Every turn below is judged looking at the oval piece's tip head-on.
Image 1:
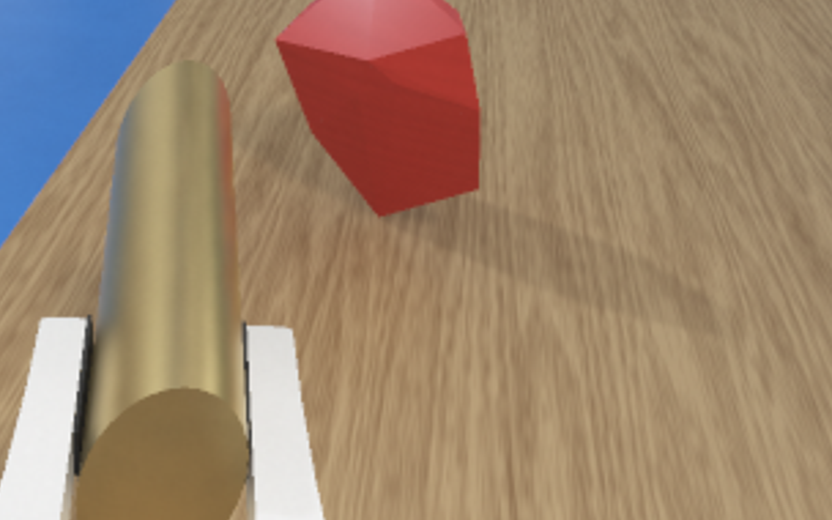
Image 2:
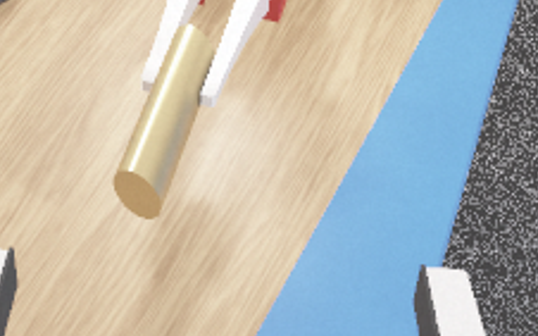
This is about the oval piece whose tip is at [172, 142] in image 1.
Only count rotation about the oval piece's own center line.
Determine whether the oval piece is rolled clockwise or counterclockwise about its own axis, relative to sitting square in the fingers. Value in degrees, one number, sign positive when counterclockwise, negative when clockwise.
14
